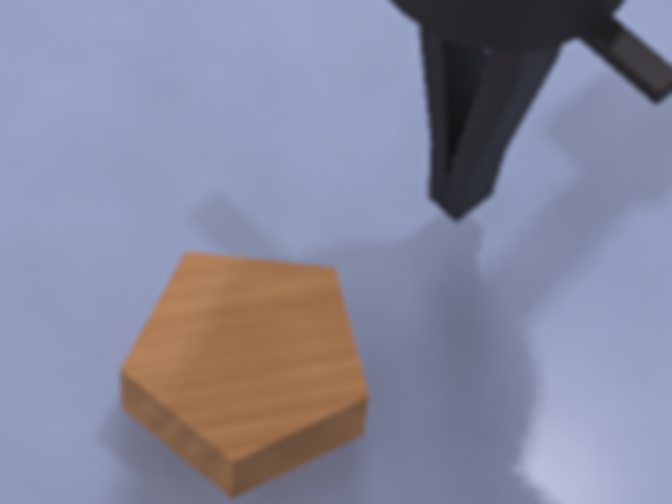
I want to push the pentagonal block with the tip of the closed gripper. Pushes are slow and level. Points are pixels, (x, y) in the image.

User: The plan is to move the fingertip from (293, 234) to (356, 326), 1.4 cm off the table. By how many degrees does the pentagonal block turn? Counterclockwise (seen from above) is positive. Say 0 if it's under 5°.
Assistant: -31

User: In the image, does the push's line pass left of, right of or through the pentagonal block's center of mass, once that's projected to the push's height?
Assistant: Right of it

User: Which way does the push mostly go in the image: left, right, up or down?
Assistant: down
